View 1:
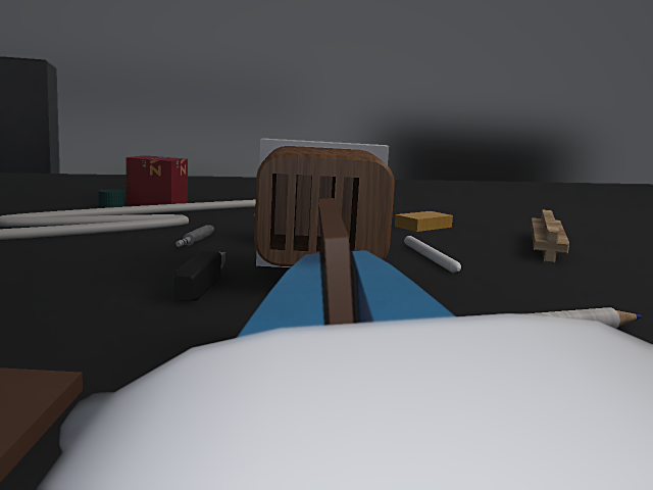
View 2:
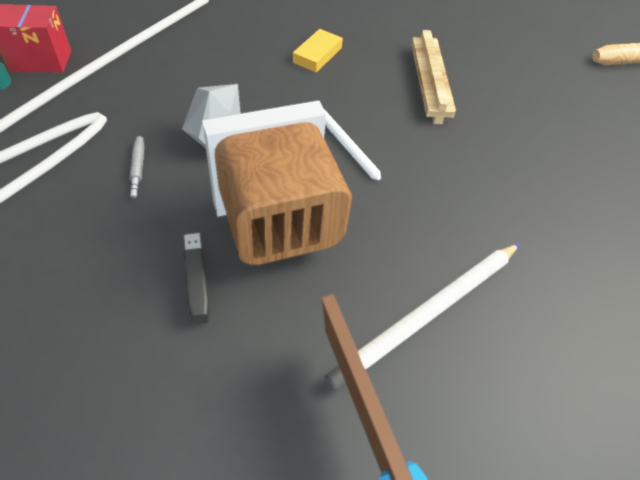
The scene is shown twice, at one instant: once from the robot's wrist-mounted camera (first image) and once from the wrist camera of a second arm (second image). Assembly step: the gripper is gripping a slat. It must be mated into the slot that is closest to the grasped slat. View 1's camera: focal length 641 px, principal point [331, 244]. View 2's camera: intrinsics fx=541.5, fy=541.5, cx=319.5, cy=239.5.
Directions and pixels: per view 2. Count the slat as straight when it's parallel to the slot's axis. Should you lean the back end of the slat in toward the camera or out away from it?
away
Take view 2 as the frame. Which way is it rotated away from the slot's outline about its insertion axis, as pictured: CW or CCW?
CCW
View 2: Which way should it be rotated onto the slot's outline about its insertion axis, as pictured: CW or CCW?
CW
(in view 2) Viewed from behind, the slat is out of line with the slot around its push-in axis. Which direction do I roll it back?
Clockwise
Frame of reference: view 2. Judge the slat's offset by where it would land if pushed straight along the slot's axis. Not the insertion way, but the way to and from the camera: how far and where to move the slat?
1.9 mm closer to the camera
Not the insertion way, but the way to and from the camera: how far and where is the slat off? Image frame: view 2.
1.9 mm too far from the camera
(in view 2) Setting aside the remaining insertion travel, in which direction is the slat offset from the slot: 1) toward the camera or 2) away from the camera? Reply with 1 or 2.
2
